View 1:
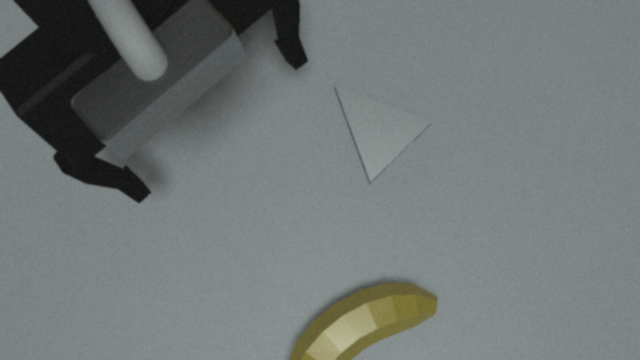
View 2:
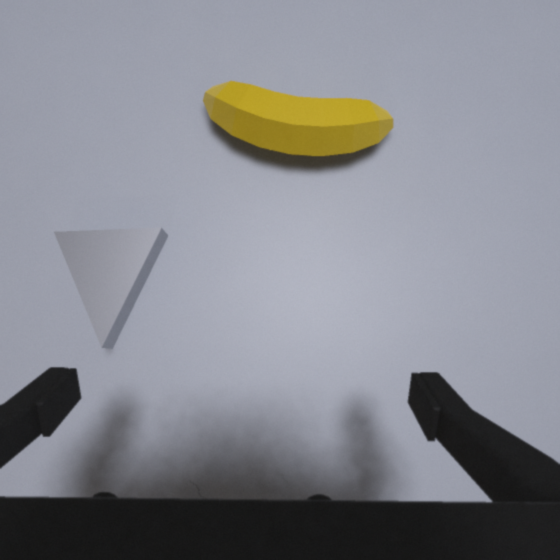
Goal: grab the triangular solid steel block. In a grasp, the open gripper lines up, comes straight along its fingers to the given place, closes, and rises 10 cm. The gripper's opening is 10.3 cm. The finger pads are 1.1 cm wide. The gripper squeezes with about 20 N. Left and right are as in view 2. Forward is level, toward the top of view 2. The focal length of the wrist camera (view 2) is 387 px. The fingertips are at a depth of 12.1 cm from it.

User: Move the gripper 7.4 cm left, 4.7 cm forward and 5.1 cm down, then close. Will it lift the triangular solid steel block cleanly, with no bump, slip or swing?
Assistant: No.
